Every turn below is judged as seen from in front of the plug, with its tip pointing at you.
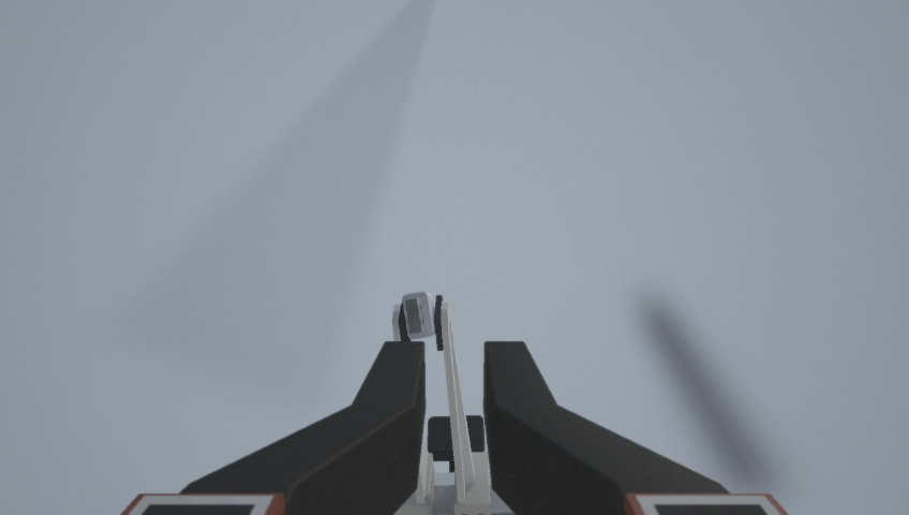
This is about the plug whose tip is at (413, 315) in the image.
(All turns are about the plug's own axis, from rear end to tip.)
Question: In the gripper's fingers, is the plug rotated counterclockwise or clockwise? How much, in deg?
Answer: 7° counterclockwise
